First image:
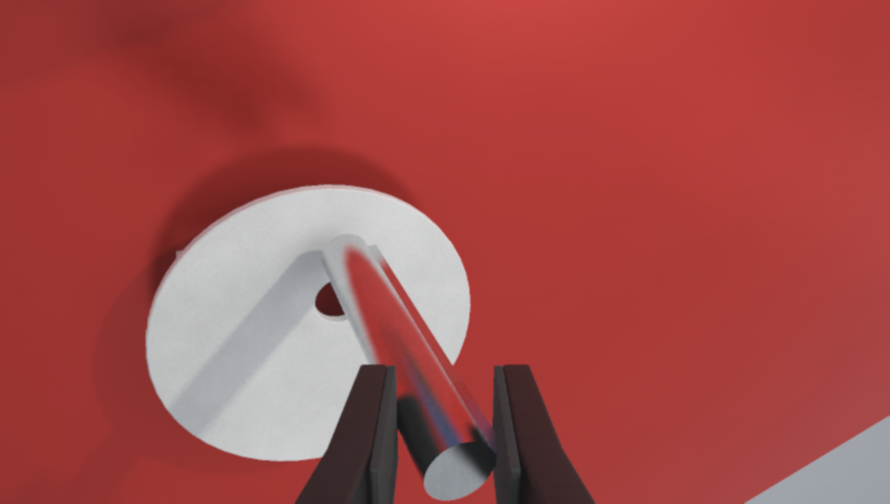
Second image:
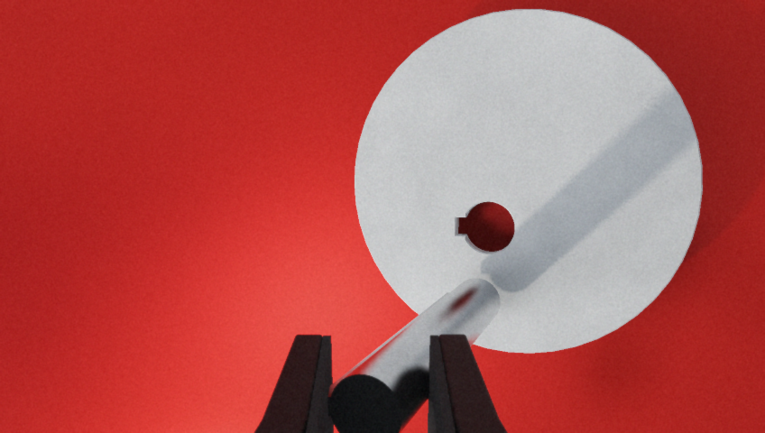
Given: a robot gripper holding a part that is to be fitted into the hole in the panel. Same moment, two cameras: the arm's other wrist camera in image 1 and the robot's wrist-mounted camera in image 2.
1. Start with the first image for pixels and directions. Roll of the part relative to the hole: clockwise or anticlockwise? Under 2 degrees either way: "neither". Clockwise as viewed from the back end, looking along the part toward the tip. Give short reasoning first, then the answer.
Across its tip, its midline runs from [317, 260] to [372, 250]
Matched to the hole, that would run from [317, 260] to [372, 250]
So it's rolled about 0°
Answer: neither
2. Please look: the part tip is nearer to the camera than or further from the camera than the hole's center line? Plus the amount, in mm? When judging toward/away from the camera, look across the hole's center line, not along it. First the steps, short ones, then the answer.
The first image: tip at [345, 255], hole at [340, 301]
The second image: tip at [477, 301], hole at [488, 227]
Let g be the gap along the axis, d the offset away from the first image's camera, and s the offset to the right in the first image
s ≈ 7.5 mm
In the first image it looks -12.1 mm out along the axis: 0.56 g + 0.83 d - 0.03 s = -12.1
In the second image it looks 17.6 mm across the axis (down is positive): -0.95 d - 0.31 s = 17.6
Solving: g = 9.9 mm, d = -21.0 mm
Answer: Nearer, 21.0 mm
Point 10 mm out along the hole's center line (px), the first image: [347, 317]
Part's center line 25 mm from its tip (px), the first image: [367, 297]
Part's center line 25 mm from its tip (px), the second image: [456, 321]
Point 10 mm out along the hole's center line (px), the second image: [481, 231]
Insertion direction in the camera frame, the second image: [0.36, -0.12, 0.93]
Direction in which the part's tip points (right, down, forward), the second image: [0.37, -0.12, 0.92]
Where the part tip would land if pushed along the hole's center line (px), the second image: [483, 294]
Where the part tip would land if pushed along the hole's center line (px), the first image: [338, 241]
